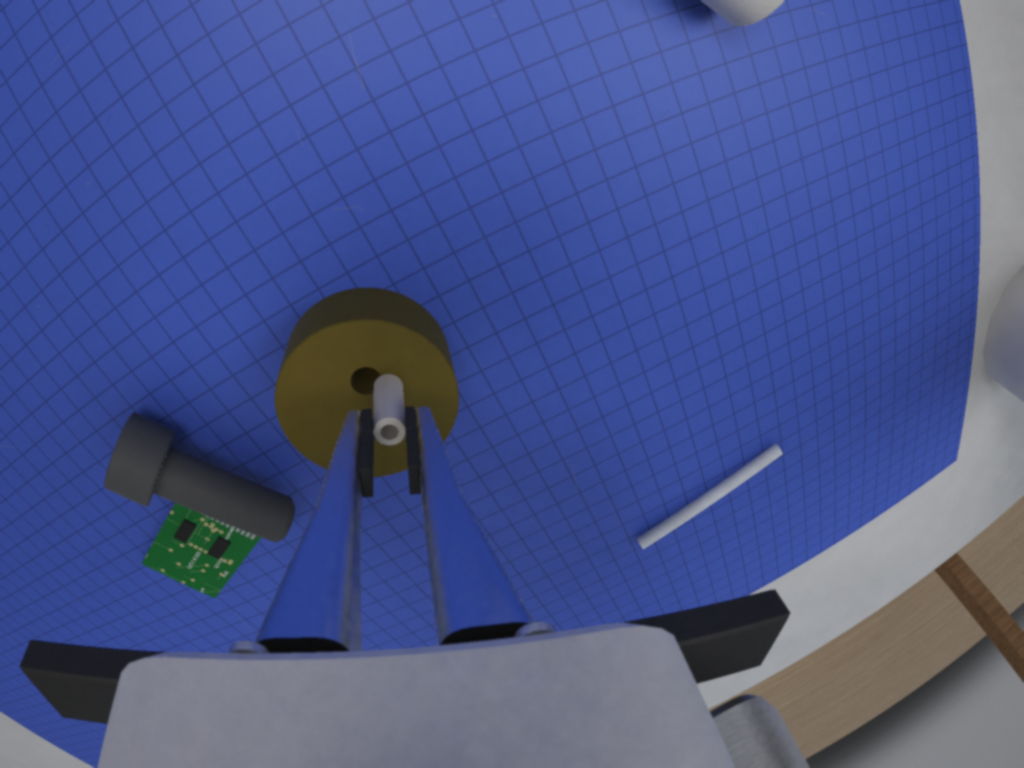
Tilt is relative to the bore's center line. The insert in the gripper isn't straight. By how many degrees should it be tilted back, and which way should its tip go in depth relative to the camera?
2°, tip toward the camera
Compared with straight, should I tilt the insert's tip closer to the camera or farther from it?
Closer to the camera.
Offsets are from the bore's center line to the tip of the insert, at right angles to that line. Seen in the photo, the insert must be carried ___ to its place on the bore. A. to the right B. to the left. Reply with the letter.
B
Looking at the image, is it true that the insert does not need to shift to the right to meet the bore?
Yes
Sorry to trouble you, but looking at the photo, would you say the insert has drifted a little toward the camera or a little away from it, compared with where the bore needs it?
away
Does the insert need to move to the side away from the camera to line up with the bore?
No
